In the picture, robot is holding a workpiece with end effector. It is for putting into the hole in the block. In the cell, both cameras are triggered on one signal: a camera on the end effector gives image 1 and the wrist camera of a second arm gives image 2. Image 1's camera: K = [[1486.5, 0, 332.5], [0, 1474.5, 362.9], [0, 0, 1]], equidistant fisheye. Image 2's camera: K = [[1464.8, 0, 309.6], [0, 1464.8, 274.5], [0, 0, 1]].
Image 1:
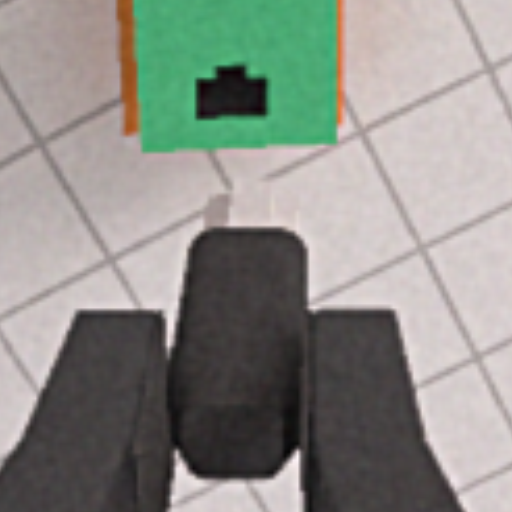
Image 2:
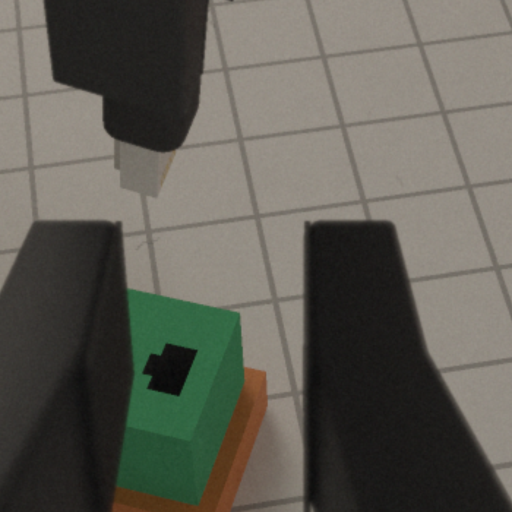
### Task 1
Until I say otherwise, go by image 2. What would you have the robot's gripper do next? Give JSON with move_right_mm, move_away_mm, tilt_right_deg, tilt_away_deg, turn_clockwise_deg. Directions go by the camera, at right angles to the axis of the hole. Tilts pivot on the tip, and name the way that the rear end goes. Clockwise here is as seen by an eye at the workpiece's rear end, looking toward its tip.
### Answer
{"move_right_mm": -0.7, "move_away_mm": -0.2, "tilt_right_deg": -5, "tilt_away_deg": 9, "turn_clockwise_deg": 0}
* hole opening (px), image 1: (231, 98)
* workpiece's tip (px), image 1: (254, 216)
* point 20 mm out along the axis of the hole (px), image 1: (237, 130)
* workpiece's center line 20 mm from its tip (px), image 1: (246, 296)
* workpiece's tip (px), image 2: (149, 167)
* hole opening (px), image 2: (172, 369)
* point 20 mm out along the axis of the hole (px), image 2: (164, 308)
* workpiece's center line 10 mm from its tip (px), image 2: (150, 133)
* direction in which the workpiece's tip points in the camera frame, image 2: [-0.11, 0.51, 0.85]
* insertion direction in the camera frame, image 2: [0.01, 0.63, 0.77]
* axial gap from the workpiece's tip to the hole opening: 59.2 mm
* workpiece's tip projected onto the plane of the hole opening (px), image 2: (175, 368)
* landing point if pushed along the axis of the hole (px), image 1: (234, 101)

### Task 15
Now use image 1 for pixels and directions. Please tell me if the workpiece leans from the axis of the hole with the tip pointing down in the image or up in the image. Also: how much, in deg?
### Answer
up, 9°

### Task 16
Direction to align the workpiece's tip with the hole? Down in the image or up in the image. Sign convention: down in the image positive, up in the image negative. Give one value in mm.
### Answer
-0.5

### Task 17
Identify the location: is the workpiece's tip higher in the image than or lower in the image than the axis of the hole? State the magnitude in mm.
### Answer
lower, 0.5 mm
